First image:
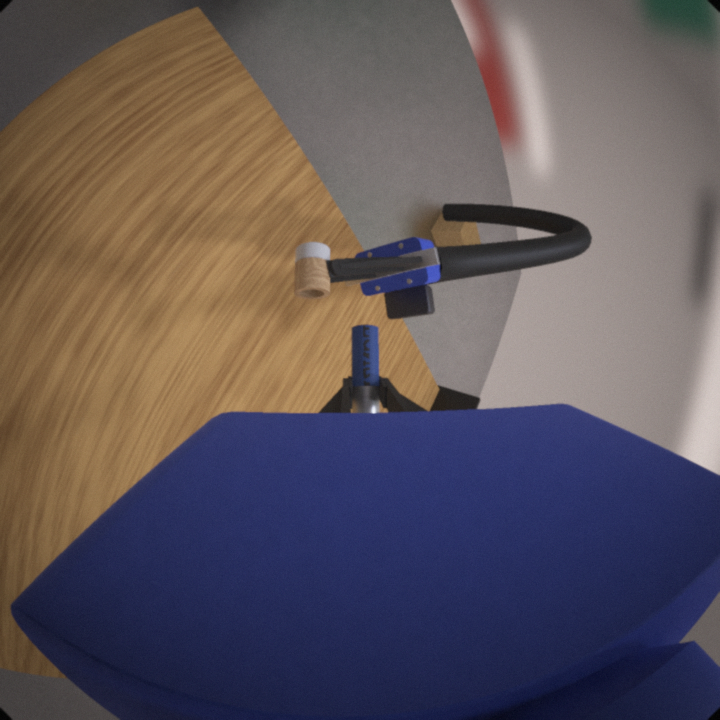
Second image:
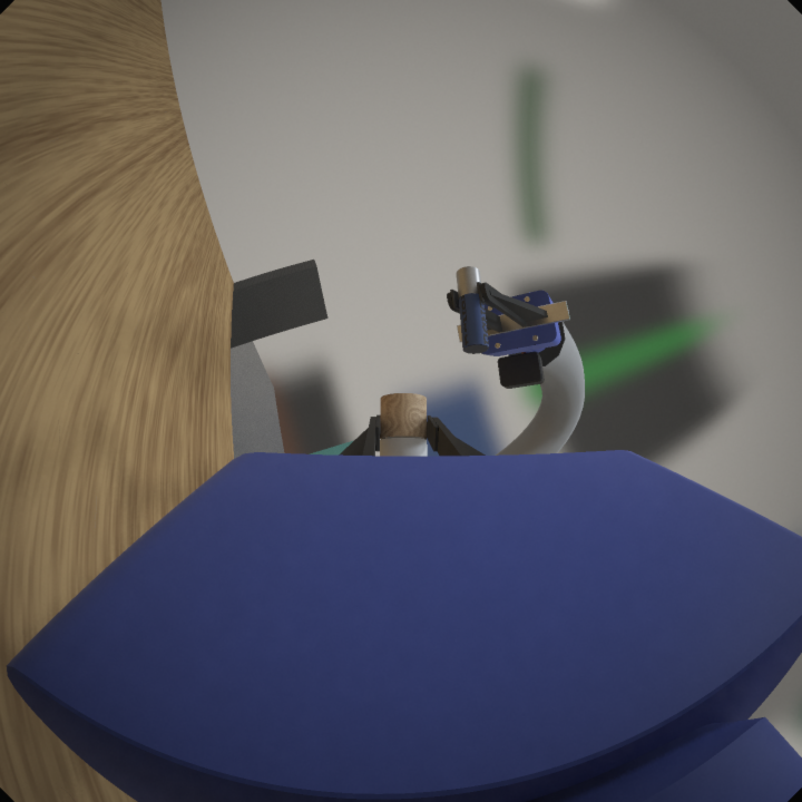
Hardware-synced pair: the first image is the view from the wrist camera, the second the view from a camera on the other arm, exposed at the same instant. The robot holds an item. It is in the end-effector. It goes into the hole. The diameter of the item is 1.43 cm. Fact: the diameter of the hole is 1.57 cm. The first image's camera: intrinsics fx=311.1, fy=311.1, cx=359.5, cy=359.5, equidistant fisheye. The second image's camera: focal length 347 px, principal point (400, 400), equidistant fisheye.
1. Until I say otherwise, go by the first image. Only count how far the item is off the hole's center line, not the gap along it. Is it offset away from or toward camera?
Toward

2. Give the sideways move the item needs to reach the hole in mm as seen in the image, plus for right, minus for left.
-30.2 mm

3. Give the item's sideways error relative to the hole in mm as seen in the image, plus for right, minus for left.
+30.2 mm

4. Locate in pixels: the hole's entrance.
(311, 293)

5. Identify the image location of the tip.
(364, 327)

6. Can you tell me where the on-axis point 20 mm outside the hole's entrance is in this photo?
(311, 324)

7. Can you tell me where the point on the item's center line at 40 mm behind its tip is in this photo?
(365, 403)

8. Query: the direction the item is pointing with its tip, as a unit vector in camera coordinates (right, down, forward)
[-0.01, -0.99, 0.13]

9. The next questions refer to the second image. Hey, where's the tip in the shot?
(475, 349)

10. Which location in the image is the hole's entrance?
(403, 398)

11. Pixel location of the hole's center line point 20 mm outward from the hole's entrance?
(403, 360)

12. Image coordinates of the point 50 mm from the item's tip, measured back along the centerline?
(467, 272)

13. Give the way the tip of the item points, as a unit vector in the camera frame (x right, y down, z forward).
[0.01, 0.97, -0.24]

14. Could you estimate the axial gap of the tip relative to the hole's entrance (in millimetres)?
28.1 mm

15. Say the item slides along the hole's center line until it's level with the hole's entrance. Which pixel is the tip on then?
(478, 400)

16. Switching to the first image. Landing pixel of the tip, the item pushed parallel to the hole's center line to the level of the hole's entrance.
(363, 278)
